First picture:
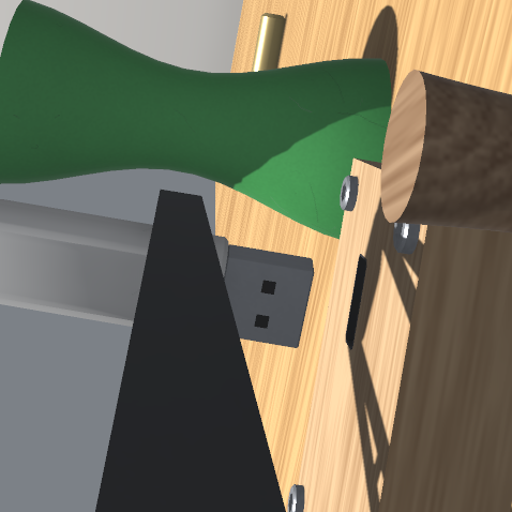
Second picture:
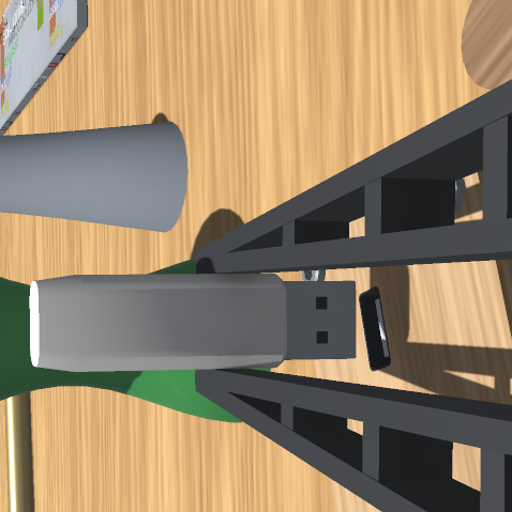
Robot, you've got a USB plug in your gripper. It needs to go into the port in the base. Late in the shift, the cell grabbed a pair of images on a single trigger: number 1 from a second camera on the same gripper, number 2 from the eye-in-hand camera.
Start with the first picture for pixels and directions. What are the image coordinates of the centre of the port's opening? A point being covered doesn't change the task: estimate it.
(356, 301)
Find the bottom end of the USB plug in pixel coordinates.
(305, 303)
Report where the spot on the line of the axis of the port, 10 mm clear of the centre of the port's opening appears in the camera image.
(289, 290)
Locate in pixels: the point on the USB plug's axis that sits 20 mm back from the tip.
(163, 279)
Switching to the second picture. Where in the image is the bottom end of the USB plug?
(349, 319)
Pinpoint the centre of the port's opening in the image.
(374, 328)
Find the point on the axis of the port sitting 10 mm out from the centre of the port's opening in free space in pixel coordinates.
(317, 329)
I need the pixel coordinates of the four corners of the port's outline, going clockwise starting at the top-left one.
(359, 296), (377, 287), (390, 363), (371, 370)
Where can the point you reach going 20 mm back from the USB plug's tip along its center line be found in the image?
(225, 321)
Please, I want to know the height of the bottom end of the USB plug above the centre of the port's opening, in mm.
8
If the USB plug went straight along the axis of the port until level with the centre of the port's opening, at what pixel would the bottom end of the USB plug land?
(398, 319)
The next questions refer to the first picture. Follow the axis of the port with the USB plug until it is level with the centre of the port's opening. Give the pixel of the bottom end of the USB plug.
(365, 313)
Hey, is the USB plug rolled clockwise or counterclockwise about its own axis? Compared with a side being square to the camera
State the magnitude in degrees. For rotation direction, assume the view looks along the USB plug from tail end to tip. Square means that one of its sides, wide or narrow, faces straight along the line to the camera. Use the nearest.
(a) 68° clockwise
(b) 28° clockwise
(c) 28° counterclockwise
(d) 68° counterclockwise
b
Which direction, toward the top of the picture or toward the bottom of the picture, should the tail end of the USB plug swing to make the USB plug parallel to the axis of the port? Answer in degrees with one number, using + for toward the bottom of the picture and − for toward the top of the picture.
0
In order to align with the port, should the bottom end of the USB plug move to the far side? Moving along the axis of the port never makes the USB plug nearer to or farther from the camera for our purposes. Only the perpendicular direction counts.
yes
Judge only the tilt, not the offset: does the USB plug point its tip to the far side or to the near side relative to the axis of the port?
near side
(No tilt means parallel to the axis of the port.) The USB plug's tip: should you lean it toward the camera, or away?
away
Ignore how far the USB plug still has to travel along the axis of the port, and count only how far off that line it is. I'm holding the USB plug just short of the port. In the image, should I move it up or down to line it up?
up
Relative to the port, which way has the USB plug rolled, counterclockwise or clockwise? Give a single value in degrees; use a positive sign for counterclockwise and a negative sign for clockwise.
-16
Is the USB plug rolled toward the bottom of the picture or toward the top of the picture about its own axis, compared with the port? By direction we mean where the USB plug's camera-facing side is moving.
down
